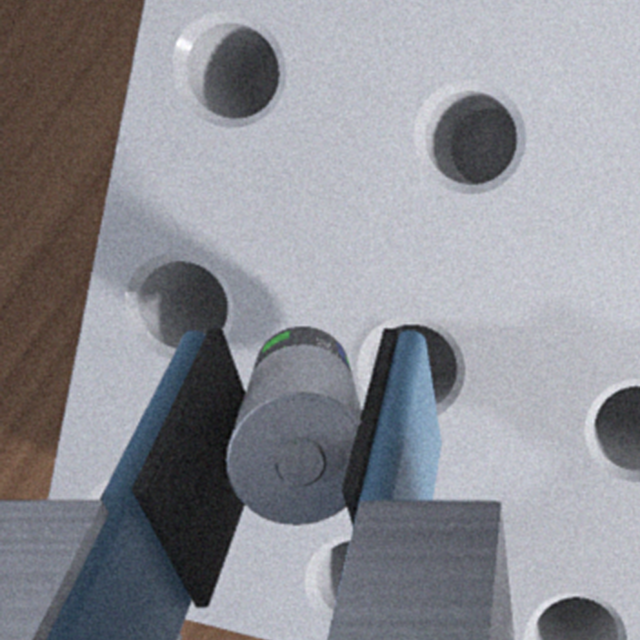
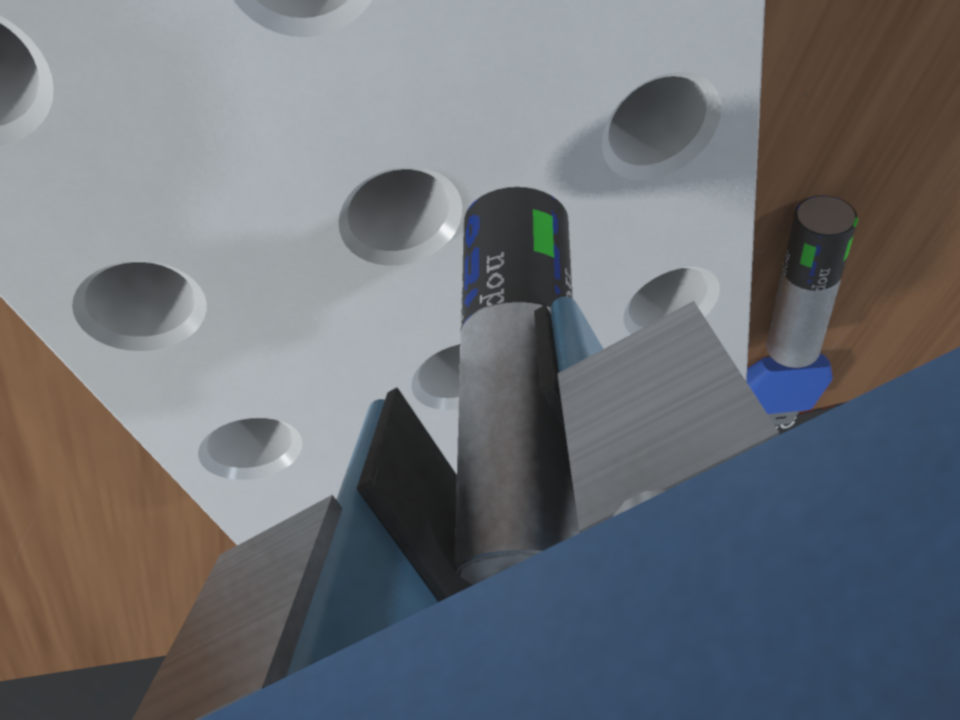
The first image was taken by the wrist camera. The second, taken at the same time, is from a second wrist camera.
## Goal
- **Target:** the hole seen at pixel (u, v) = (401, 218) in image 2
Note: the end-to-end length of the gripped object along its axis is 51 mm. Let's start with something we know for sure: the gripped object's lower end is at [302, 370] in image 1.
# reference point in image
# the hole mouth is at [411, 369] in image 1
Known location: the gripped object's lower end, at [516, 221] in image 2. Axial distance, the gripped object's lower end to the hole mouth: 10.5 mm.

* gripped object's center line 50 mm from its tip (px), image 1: [300, 460]
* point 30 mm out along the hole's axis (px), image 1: [368, 412]
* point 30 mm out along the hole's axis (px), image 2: [449, 372]
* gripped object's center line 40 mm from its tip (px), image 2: [519, 491]
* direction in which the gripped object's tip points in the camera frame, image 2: [0.01, -0.85, 0.53]
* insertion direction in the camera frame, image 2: [-0.25, -0.74, 0.62]
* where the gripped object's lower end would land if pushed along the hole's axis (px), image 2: [495, 173]
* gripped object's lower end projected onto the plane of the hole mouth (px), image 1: [322, 358]
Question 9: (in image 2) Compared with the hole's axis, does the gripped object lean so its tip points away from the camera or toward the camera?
toward
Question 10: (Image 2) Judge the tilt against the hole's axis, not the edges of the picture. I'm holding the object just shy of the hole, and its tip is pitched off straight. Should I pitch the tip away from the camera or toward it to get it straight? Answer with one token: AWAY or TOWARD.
AWAY
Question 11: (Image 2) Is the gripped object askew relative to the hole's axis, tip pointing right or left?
right
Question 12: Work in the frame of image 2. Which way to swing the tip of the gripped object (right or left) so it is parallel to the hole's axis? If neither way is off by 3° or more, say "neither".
left
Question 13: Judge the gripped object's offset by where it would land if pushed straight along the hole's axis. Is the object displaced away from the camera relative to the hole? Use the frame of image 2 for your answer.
No
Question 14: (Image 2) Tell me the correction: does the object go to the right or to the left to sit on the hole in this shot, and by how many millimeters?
To the left, 15.0 millimeters
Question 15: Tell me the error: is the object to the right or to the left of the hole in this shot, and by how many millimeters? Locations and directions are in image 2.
To the right, 15.0 millimeters
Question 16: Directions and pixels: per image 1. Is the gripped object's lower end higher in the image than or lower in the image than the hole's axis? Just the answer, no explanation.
higher
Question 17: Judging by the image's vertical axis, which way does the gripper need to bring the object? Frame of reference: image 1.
Down
